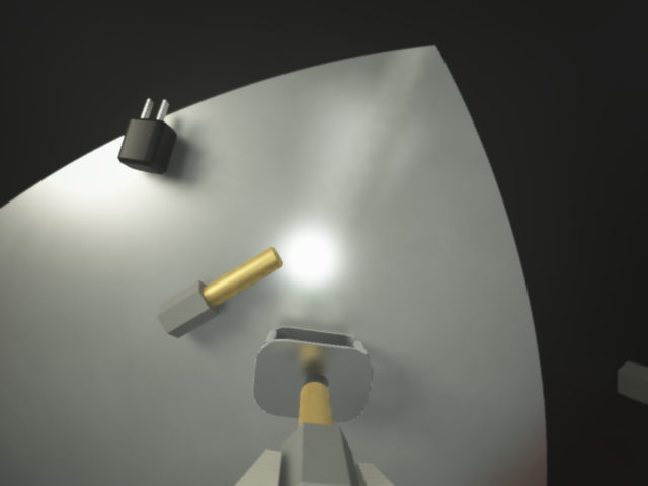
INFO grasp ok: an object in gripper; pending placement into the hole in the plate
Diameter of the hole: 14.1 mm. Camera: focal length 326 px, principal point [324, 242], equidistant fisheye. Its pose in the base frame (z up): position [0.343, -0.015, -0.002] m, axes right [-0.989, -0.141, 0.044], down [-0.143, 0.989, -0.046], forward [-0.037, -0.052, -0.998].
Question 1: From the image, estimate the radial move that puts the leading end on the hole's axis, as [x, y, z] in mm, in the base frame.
[-1.5, 2.9, 0.0]

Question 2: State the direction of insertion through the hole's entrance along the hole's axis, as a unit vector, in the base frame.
[0.00, 0.00, -1.00]

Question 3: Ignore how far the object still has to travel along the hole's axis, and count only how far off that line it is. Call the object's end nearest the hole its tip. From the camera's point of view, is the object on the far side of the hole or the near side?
The near side

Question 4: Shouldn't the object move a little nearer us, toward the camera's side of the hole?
No

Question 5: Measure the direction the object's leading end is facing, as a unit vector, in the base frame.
[0.00, 0.00, -1.00]

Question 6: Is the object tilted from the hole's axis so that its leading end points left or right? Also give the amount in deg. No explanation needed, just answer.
0 degrees

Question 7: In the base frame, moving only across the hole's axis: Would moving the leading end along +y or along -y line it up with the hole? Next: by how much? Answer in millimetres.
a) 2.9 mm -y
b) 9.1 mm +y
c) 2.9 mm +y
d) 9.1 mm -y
c

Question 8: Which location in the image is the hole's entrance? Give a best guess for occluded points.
[316, 385]

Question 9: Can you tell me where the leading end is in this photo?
[314, 393]

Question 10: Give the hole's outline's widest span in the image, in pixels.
26 px

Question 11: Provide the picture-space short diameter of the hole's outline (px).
23 px

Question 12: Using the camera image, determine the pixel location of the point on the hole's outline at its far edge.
[316, 396]

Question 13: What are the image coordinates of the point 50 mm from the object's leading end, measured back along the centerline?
[317, 448]

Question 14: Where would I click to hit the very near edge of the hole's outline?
[315, 373]

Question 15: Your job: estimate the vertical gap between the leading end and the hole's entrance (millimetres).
17.7 mm

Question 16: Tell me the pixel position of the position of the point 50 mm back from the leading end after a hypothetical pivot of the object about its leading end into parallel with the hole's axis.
[317, 448]

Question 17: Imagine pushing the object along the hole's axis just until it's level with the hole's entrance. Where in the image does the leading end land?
[314, 380]
